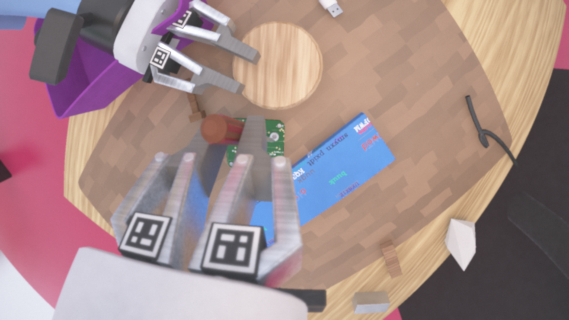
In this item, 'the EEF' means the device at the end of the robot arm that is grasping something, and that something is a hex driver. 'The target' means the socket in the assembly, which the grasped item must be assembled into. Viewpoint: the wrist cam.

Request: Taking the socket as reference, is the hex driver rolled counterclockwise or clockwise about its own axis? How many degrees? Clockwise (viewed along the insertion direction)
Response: Can't tell exactly from this view: probably between 46 degrees clockwise and 12 degrees counterclockwise. A closer look or another angle would help.
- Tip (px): (273, 140)

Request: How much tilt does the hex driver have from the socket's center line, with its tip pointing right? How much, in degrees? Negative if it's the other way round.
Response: 3

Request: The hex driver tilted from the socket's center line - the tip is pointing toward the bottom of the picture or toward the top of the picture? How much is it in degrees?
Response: 15 degrees down

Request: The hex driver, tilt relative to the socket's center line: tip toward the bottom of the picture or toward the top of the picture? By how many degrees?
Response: 15 degrees down

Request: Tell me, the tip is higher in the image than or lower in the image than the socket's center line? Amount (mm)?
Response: 2 mm lower

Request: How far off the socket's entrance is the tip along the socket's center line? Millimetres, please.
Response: Can't tell exactly when looking along the axis: about 0 to 26 mm. A side view would settle it.
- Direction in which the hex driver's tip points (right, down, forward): [0.12, -0.03, 0.99]
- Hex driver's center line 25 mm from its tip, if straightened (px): (269, 146)
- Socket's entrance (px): (274, 136)
